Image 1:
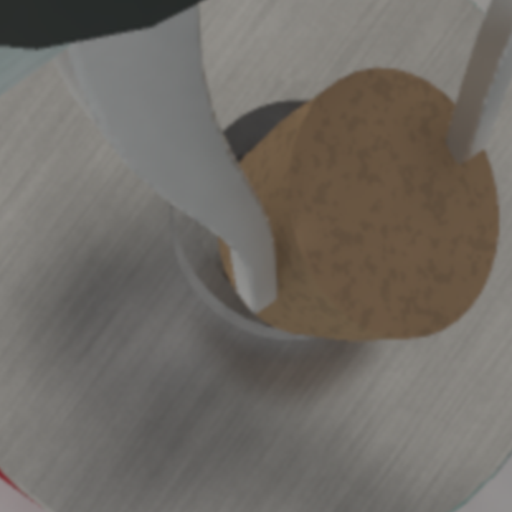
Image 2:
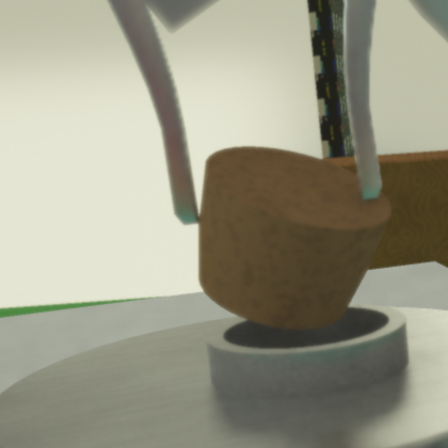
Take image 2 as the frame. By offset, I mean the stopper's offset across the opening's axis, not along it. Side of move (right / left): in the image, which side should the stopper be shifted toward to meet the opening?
Right

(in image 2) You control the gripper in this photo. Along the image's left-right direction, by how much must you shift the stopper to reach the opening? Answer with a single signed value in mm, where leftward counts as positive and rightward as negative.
-6 mm

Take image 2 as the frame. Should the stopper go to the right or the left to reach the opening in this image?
The right

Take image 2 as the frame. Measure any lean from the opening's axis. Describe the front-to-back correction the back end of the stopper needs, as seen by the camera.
Leaning away from the camera

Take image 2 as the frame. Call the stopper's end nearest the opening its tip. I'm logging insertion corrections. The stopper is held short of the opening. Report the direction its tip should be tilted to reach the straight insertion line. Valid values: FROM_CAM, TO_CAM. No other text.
TO_CAM

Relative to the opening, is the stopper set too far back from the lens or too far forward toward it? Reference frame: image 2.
Too far forward toward the lens, 5 mm.

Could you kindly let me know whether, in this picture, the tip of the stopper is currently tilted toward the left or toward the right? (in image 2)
The tip is tilted toward the left.

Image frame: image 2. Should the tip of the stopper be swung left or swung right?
It should be swung right.
